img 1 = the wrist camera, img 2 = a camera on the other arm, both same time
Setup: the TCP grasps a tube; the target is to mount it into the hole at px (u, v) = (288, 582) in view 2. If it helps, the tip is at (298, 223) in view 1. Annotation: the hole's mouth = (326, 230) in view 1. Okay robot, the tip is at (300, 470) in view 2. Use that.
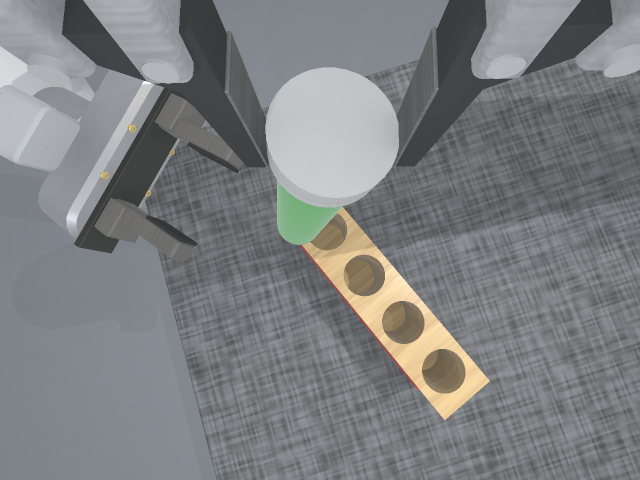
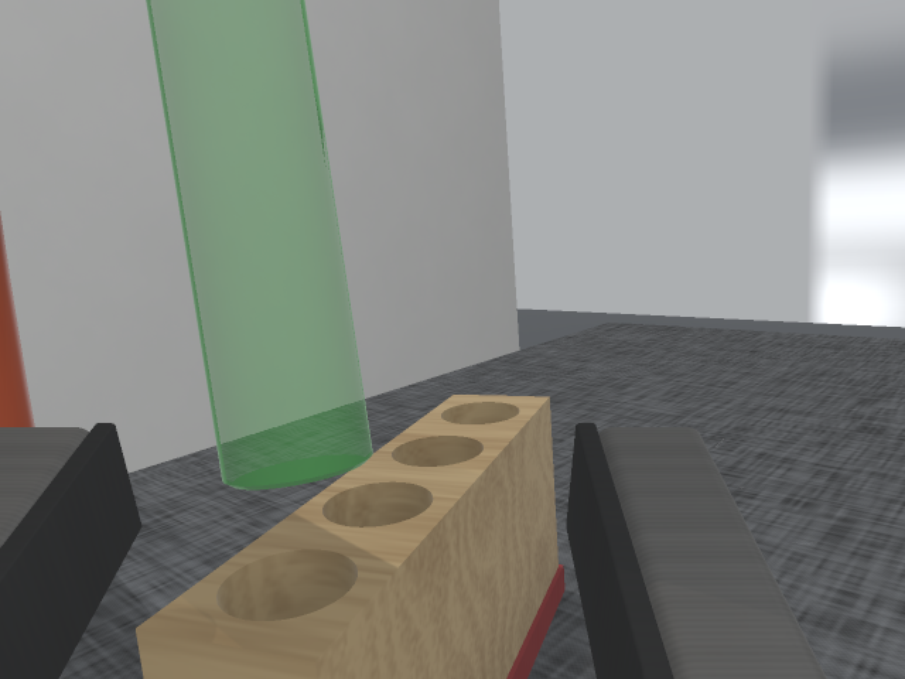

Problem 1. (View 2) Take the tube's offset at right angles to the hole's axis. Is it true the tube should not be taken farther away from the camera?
No

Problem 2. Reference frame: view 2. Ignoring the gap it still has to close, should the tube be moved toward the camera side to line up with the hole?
No

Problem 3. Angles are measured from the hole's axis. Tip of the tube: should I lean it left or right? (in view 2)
Left.

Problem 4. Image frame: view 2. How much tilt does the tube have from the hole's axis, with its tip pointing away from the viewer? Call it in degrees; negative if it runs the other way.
-9

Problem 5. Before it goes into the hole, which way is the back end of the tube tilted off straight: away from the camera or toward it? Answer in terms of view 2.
The back end is tilted 9° away from the camera.
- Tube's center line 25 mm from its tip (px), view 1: (301, 216)
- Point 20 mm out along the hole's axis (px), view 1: (326, 225)
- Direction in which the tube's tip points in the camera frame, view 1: [-0.12, 0.11, 0.99]
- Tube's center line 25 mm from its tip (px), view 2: (279, 335)
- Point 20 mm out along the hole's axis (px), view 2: (277, 492)
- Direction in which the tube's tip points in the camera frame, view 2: [0.14, 0.99, 0.04]
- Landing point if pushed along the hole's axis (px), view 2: (317, 619)
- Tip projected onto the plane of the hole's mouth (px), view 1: (302, 230)

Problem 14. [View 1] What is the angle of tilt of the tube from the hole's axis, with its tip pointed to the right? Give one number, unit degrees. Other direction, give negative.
-9

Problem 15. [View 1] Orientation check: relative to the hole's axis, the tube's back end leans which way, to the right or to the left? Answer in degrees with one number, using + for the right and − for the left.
9

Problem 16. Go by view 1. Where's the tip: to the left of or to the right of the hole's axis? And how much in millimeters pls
17 mm left
